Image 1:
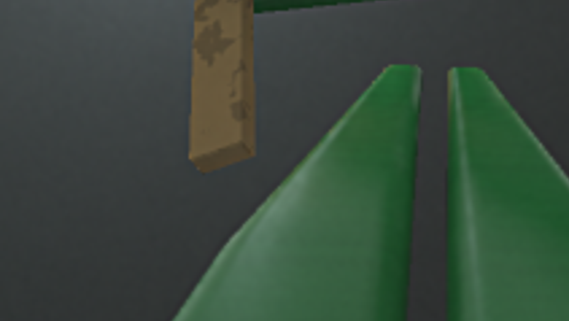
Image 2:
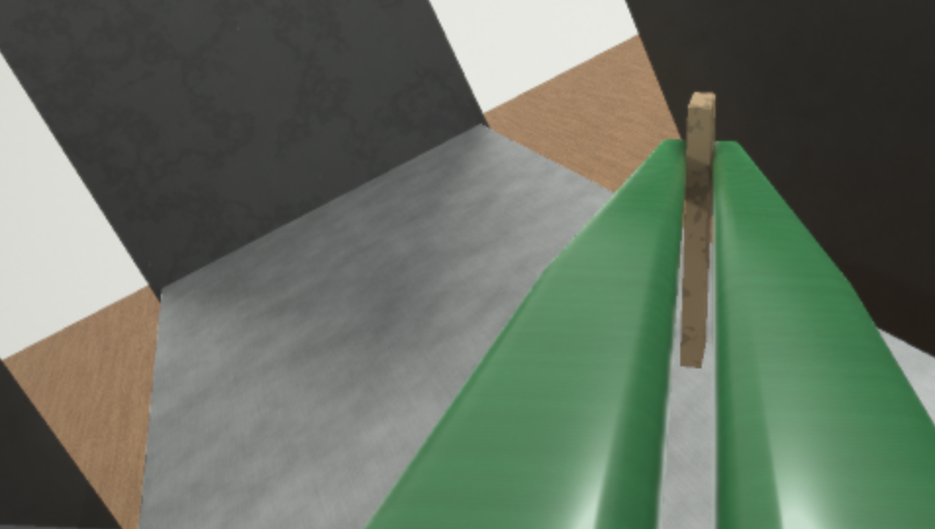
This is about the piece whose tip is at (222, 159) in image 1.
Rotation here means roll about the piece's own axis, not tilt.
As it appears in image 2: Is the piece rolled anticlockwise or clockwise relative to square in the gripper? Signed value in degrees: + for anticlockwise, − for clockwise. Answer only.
-5.4
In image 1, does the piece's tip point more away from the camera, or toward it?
toward
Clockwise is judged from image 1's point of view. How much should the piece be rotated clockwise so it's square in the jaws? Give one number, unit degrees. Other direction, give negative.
5.4
